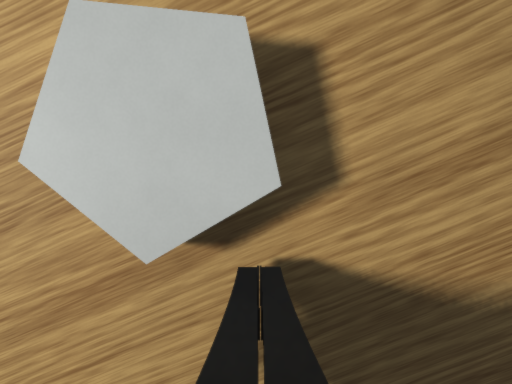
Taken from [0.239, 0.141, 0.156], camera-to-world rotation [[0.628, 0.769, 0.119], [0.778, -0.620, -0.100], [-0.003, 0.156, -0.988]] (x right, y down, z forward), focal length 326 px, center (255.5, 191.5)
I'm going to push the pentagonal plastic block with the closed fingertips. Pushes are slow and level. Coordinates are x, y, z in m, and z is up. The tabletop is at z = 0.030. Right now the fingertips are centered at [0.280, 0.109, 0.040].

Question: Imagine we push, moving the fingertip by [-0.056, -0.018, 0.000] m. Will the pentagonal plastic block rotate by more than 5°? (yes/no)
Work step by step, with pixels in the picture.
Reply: The push goes from [259, 279] to [123, 196].
In the picture, it goes mostly left.
The center of mass is at [163, 131].
The push's line passes below the center of mass.
Pushing left, below the center of mass, turns it clockwise.
Answer: yes
